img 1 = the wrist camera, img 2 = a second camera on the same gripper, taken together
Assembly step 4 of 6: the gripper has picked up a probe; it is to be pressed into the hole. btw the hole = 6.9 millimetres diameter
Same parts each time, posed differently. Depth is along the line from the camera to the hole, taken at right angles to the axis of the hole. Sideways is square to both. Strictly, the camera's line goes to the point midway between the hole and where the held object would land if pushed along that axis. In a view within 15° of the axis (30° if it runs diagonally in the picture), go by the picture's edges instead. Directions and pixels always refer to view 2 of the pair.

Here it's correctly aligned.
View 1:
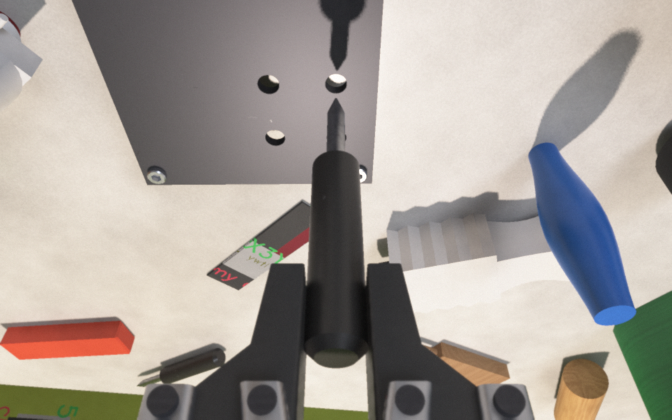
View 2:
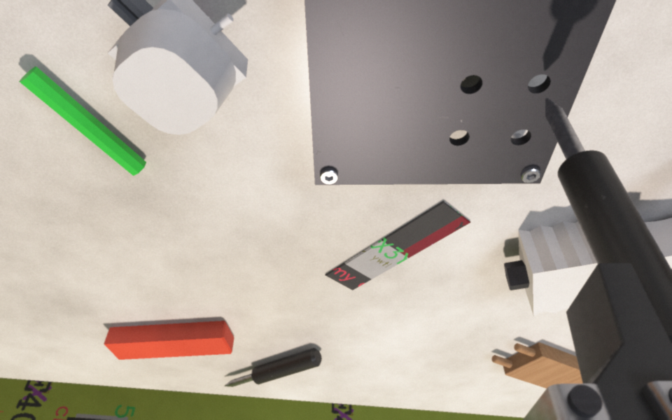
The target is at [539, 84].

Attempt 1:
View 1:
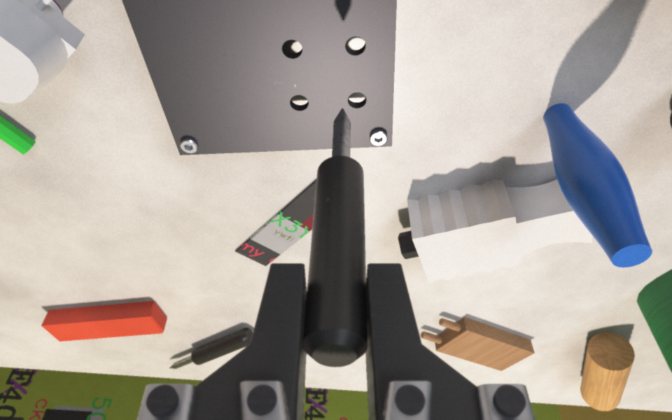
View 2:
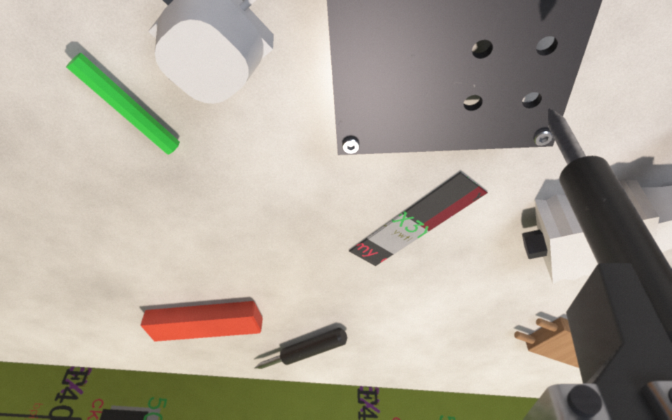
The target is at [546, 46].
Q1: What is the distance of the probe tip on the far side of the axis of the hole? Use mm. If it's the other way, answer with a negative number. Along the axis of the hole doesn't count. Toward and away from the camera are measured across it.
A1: +3.0
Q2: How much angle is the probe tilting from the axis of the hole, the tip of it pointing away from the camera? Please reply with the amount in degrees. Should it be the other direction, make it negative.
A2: +3
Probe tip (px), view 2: [549, 109]
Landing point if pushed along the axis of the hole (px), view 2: [527, 66]

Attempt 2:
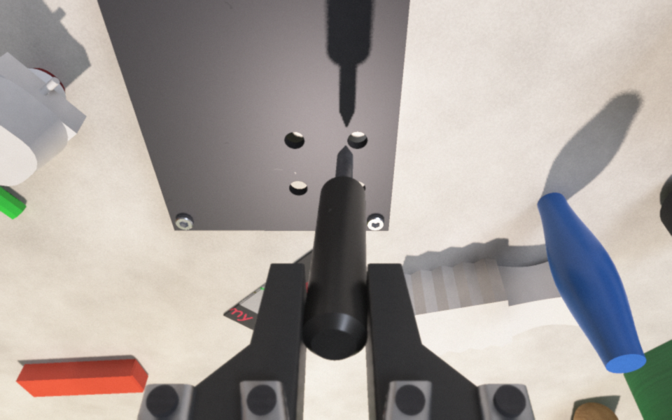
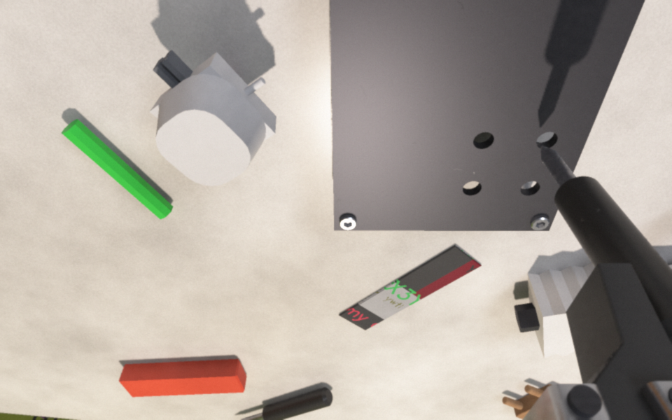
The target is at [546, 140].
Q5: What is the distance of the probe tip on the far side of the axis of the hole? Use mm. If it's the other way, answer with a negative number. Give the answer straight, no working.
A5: -3.8
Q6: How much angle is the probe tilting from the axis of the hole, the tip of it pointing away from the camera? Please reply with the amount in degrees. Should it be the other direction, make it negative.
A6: +10
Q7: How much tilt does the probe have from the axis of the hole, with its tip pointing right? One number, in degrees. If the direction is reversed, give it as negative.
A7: -5
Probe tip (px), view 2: [541, 146]
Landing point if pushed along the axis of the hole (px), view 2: [536, 136]

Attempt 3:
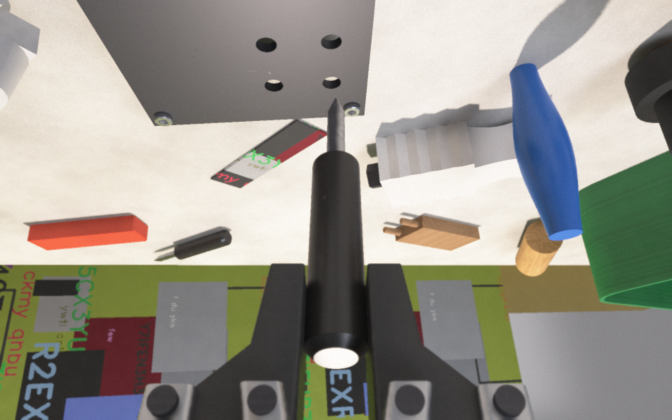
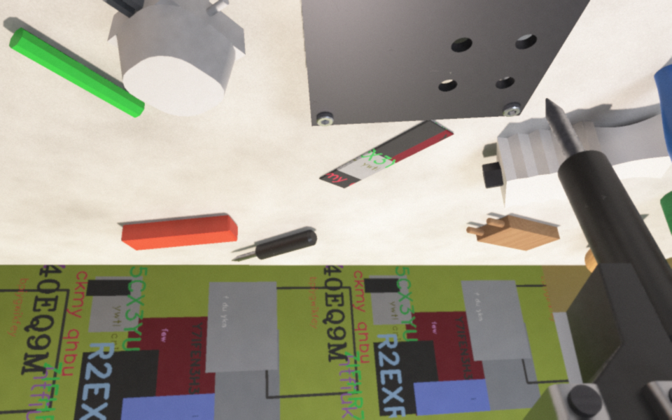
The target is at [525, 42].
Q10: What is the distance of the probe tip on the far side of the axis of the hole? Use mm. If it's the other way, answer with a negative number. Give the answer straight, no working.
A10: -2.4
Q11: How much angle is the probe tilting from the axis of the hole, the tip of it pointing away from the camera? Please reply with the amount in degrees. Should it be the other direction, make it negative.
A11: +19
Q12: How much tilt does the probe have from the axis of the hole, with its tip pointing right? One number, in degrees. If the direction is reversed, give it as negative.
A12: -7
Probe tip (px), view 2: [546, 98]
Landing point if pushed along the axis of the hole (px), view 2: [529, 35]
